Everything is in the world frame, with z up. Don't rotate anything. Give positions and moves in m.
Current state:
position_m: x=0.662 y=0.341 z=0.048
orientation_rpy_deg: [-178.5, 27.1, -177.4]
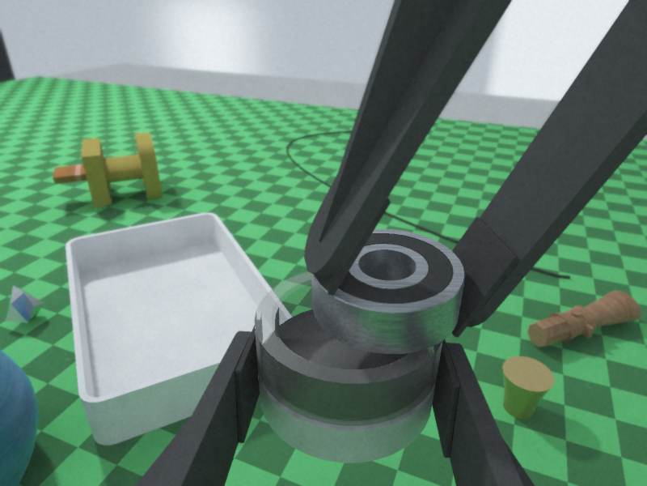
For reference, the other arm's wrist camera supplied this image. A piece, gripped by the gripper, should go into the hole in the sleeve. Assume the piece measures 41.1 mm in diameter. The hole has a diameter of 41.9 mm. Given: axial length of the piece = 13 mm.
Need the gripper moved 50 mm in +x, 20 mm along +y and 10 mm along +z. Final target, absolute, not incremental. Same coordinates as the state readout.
x=0.712 y=0.361 z=0.058
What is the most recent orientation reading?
[-178.5, 27.1, -177.4]
